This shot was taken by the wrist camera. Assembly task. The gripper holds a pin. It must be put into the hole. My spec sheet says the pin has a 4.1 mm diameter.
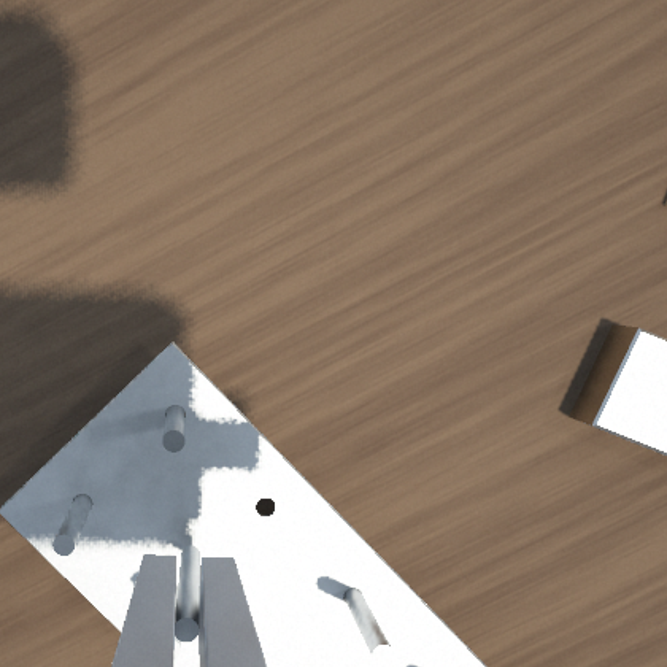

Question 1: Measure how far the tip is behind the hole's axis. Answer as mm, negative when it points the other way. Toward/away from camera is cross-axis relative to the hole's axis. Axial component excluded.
+6
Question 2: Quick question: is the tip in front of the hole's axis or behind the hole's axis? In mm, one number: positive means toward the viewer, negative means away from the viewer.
-6
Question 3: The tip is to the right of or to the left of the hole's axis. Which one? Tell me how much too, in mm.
left, 17 mm
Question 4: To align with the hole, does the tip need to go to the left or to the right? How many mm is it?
right, 17 mm
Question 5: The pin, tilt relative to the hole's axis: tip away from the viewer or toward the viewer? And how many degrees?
away, 3°
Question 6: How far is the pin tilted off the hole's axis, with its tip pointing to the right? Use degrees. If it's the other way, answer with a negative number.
+1
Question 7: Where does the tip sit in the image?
(190, 554)
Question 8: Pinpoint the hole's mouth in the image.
(265, 507)
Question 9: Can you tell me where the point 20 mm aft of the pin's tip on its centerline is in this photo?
(189, 583)
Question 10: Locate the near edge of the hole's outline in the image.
(264, 497)
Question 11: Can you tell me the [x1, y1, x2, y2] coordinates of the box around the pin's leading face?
[181, 545, 200, 564]
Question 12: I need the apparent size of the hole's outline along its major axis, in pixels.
20 px
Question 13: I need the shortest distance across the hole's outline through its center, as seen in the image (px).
19 px
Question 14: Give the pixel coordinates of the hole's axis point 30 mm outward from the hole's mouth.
(280, 550)
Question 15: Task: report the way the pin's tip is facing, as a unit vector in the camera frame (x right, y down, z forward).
[0.04, -0.11, 0.99]
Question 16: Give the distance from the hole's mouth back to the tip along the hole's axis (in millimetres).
6 mm
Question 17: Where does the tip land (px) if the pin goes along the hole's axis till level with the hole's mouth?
(190, 545)
